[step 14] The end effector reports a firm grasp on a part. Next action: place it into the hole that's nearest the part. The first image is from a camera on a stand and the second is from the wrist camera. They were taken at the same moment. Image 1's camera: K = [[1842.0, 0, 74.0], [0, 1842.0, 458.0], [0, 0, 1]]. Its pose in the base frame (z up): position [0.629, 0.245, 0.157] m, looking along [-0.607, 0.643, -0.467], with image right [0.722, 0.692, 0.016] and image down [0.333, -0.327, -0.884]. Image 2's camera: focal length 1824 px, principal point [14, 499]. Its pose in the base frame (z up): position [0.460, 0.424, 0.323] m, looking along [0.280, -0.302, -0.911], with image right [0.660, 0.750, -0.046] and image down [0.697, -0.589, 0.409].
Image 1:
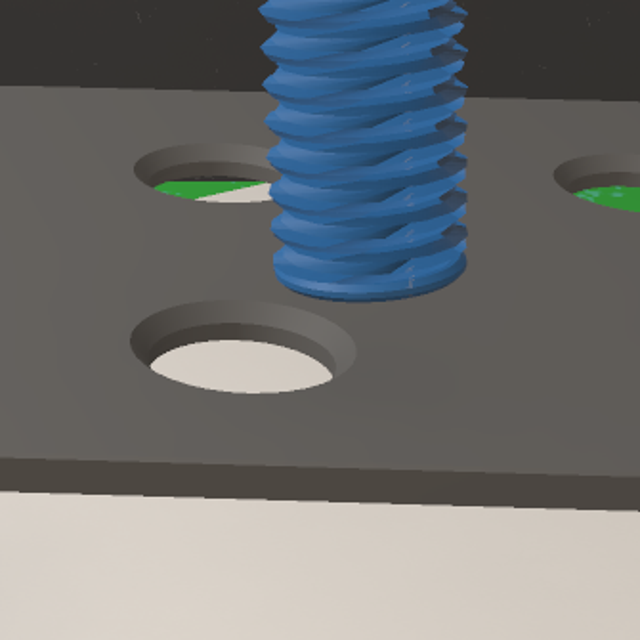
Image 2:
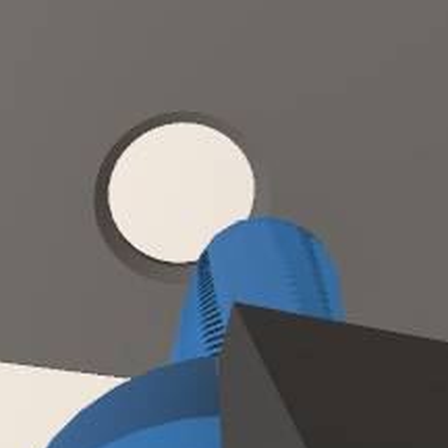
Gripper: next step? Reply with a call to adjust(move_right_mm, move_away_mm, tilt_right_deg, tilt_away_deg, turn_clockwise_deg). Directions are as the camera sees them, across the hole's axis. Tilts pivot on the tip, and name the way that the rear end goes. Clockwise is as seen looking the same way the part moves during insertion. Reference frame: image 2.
adjust(-8.4, -11.3, 4, 6, 0)
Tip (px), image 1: [370, 273]
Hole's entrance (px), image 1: [242, 344]
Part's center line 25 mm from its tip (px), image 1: [362, 24]
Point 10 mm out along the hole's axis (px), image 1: [248, 257]
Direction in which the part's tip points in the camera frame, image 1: [0.09, 0.91, 0.40]
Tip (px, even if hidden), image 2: [264, 288]
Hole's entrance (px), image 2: [182, 199]
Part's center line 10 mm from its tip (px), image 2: [263, 305]
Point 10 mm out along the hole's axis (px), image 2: [185, 219]
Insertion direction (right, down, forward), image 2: [0.05, -0.41, 0.91]
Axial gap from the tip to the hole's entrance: 1.16 cm
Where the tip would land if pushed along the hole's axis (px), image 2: [257, 263]
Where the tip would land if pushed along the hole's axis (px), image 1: [359, 377]
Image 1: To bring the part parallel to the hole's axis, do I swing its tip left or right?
Left
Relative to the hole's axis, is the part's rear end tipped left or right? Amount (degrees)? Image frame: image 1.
Left, 7 degrees
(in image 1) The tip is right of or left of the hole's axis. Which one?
Right
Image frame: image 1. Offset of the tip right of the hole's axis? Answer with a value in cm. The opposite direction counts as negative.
1.26
